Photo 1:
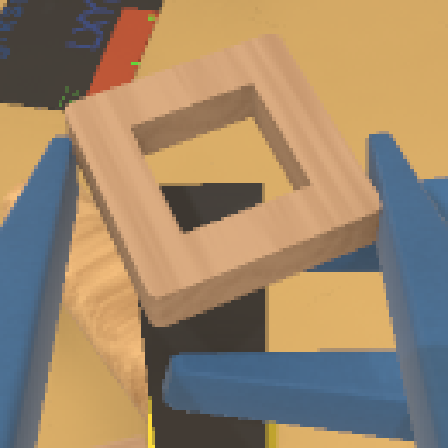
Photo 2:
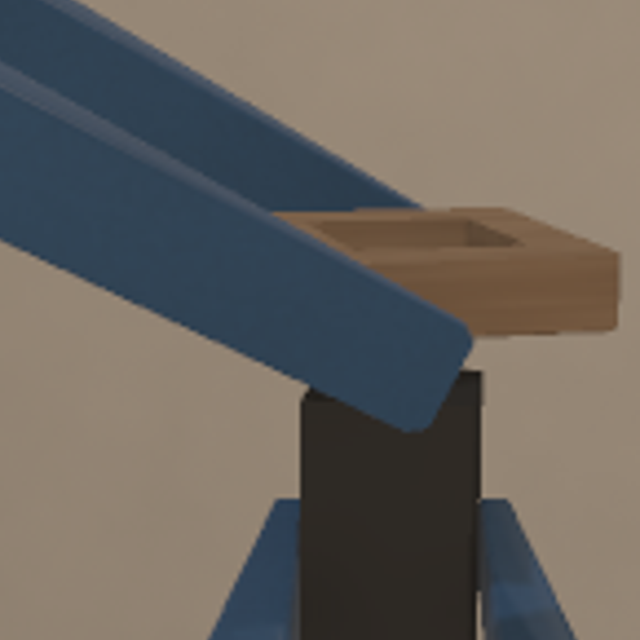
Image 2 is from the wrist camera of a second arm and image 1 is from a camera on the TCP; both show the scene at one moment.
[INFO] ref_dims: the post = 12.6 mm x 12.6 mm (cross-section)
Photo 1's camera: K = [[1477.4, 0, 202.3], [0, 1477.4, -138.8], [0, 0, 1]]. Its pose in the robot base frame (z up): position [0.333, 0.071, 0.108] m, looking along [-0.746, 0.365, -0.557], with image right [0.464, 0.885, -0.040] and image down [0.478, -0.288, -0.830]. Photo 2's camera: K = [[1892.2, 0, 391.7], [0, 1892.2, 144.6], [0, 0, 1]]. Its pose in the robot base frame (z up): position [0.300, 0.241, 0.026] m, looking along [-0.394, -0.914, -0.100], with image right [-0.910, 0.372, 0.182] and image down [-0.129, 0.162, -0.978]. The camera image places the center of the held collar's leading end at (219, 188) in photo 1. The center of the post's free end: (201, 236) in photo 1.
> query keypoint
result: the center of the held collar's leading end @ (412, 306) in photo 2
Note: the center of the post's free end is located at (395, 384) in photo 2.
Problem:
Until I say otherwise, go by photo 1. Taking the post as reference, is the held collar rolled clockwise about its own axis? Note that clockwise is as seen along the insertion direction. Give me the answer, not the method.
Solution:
No
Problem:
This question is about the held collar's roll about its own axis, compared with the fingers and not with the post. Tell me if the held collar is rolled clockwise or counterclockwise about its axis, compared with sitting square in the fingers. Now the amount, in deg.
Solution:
23.6° counterclockwise
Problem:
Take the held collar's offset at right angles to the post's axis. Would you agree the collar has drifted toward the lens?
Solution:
No
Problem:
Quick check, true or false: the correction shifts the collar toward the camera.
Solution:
True
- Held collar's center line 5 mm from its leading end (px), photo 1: (219, 158)
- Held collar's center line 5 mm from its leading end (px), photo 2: (413, 239)
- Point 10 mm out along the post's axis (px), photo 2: (398, 253)
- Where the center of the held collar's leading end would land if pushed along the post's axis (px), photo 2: (410, 390)
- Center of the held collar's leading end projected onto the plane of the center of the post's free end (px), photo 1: (220, 225)
